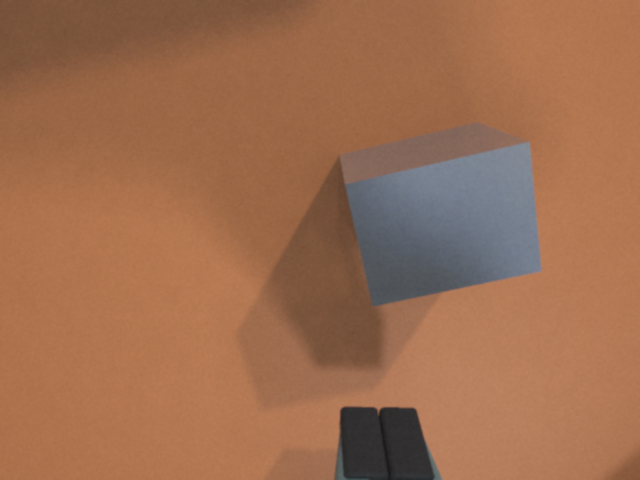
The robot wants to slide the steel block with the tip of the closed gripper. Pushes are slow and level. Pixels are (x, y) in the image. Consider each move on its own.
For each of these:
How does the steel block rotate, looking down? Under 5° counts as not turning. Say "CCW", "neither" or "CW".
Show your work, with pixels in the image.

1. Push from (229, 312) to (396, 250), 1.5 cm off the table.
Center of mass: (429, 206)
Looking along the push, its line passes 0.5 cm right of the center of mass.
Pushing on the right turns it counterclockwise.
Answer: CCW

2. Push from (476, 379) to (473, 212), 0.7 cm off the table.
Center of mass: (429, 206)
Looking along the push, its line passes 0.9 cm right of the center of mass.
Pushing on the right turns it counterclockwise.
Answer: CCW

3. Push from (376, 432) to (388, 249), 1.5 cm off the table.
Center of mass: (429, 206)
Looking along the push, its line passes 0.7 cm left of the center of mass.
Pushing on the left turns it clockwise.
Answer: CW
